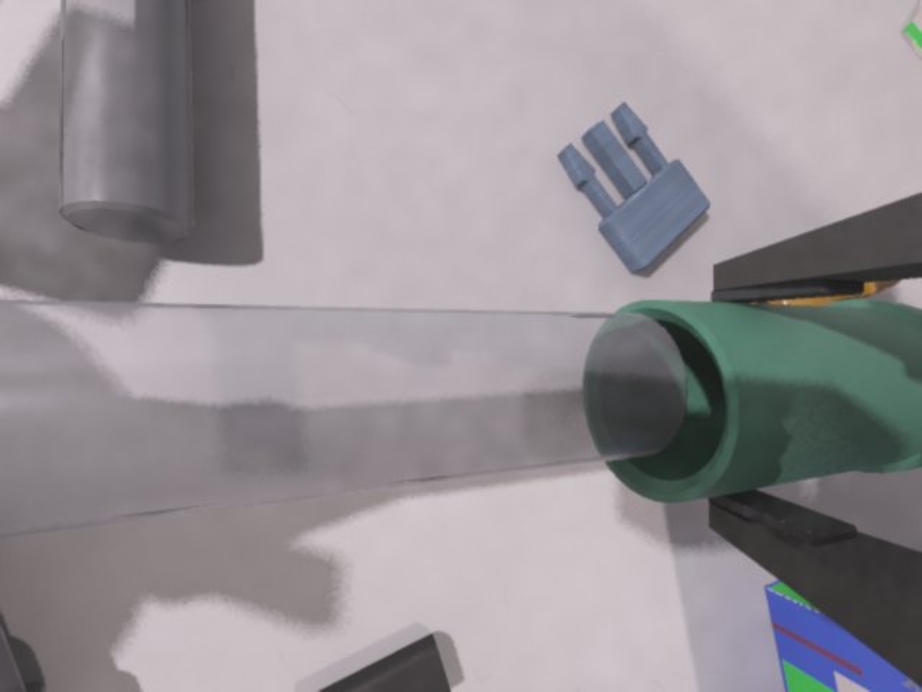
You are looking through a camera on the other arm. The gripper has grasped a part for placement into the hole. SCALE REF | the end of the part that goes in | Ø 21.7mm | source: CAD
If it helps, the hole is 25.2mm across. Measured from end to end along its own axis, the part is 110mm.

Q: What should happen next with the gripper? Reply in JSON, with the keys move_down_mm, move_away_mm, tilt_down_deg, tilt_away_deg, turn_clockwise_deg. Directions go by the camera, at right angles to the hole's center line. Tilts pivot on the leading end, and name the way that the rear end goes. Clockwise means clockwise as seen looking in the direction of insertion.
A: {"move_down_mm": 2.5, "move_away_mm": 0.8, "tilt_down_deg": 0, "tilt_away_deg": 0, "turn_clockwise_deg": 0}
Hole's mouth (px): (643, 398)
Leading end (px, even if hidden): (633, 383)
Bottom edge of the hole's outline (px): (653, 481)
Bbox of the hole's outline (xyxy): [592, 319, 715, 481]
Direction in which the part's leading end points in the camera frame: [0.94, -0.01, 0.34]
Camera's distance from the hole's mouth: 7.3 cm
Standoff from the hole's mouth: 2.5 mm
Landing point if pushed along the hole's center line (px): (645, 382)
